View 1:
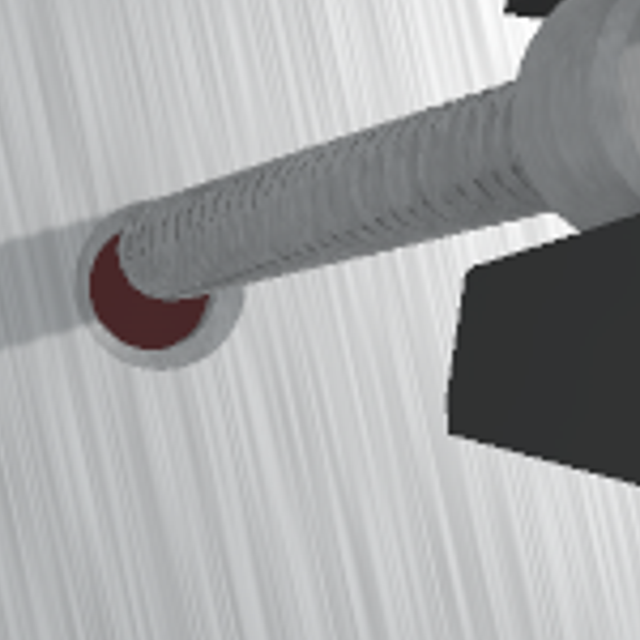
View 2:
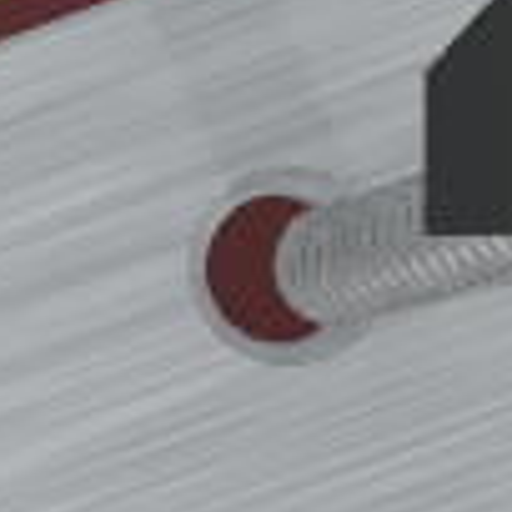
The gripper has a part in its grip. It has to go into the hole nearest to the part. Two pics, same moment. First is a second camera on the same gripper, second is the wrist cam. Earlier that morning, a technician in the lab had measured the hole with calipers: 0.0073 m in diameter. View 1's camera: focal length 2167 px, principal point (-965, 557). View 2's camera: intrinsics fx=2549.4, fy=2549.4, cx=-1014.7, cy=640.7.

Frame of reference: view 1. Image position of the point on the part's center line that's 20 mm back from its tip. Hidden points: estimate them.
(388, 186)
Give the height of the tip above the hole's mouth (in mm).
0 mm
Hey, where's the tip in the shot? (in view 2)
(331, 266)
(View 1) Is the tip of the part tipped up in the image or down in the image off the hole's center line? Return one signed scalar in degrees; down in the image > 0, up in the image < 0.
0.0
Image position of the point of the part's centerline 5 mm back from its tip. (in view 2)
(389, 249)
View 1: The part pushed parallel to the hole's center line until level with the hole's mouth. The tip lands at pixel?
(165, 250)
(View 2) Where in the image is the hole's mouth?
(289, 265)
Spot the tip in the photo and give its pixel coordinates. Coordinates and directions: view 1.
(167, 249)
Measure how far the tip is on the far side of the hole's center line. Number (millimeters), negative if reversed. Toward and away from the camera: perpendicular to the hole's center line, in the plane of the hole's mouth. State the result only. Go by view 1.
1
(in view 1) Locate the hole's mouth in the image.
(159, 284)
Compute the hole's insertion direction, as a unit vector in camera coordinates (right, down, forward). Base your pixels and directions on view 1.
[0.00, 0.01, 1.00]
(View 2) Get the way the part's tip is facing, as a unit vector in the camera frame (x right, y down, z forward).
[0.00, 0.01, 1.00]
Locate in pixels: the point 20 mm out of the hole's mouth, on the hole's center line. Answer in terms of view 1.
(379, 228)
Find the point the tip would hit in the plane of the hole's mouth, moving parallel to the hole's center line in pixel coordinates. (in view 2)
(330, 266)
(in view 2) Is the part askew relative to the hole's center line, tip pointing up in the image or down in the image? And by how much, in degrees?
0.0 degrees
